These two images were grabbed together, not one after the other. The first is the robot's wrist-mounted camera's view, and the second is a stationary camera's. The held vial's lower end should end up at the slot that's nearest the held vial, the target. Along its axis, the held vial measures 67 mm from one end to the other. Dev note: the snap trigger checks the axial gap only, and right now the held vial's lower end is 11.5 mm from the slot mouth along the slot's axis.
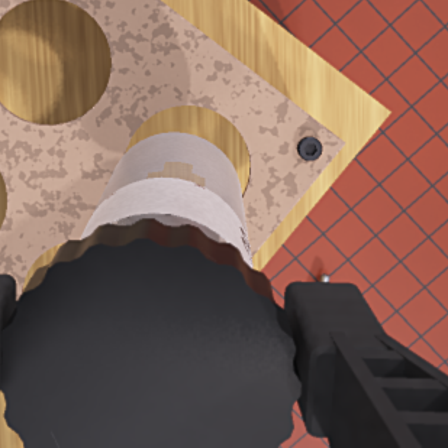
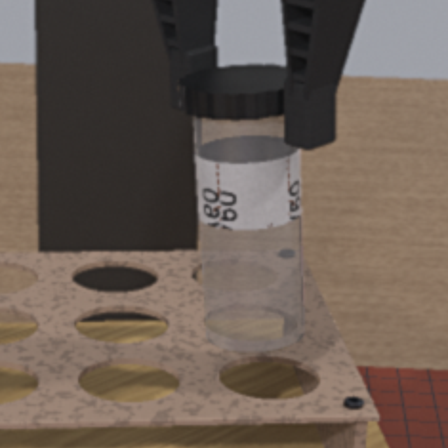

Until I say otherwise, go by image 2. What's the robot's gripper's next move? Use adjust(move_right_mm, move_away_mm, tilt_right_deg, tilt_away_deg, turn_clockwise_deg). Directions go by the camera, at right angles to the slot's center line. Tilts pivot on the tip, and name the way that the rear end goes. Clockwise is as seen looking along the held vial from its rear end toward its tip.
adjust(4.0, 0.2, 5, -1, 0)

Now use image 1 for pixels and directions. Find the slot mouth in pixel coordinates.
[187, 168]

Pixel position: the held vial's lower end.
[175, 195]

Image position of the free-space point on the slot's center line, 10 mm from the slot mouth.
[189, 179]

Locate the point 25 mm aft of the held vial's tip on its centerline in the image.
[167, 240]

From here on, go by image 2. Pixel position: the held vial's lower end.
[255, 336]

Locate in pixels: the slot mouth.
[269, 377]

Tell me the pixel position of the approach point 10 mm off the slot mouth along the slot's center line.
[271, 341]

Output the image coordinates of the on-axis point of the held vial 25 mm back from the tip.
[251, 243]

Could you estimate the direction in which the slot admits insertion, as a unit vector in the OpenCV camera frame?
[-0.02, 0.92, 0.39]

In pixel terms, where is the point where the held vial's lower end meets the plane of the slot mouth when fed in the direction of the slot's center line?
[253, 376]

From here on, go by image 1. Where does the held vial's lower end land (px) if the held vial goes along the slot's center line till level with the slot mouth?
[173, 181]

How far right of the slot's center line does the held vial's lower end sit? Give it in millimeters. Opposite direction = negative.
-2.8

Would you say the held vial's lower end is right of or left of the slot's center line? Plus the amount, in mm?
2.8 mm left

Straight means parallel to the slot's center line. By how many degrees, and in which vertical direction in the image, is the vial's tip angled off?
3° up
